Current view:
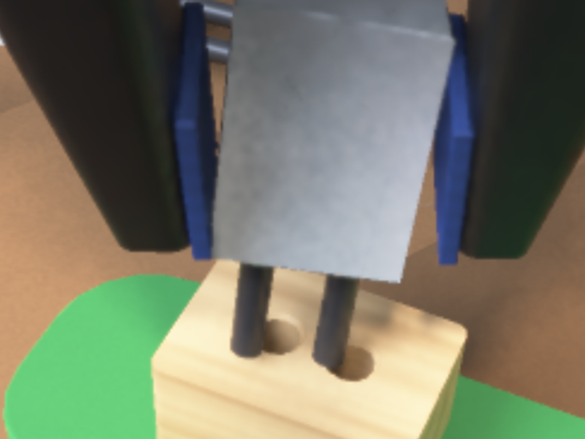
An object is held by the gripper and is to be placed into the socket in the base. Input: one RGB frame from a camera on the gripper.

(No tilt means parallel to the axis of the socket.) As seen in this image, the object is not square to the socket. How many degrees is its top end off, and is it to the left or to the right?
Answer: 5 degrees, to the right
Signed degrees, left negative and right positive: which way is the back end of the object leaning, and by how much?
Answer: +5°
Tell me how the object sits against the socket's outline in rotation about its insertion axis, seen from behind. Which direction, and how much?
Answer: Counterclockwise, 22 degrees
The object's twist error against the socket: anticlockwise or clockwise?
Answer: The twist error is anticlockwise.
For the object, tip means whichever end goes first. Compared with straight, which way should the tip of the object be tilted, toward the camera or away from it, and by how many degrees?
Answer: Away from the camera, 10°
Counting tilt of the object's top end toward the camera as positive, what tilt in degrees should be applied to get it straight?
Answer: 10°
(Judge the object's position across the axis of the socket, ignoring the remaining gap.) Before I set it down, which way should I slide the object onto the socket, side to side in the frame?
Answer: Right
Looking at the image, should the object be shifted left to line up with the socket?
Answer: No
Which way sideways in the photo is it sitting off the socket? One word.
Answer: left
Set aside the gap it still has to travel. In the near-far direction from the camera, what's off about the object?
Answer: It's too near the camera.
